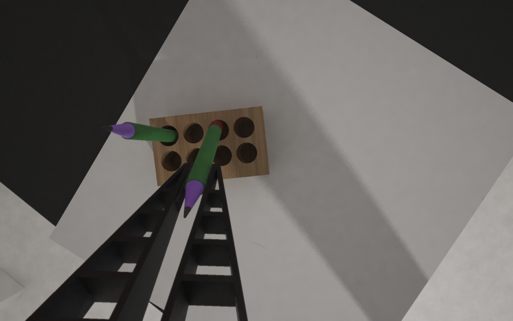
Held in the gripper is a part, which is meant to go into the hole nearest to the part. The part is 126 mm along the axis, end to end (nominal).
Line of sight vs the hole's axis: 12°
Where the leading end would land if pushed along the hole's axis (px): (217, 126)

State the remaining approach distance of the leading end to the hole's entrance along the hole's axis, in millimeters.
Unclear when looking along the axis: roughly 0 to 8 mm. A side view would help.
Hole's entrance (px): (218, 130)
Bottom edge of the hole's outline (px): (218, 140)
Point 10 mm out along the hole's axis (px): (216, 129)

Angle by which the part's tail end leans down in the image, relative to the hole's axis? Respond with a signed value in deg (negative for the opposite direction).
24
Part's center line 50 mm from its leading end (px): (208, 149)

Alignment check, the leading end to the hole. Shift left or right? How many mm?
Right, 1 mm

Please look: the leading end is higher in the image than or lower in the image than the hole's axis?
Higher

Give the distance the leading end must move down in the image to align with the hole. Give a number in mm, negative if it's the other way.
3
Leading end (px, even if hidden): (216, 126)
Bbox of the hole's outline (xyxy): [208, 119, 228, 140]
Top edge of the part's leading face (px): (216, 121)
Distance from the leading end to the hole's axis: 4 mm
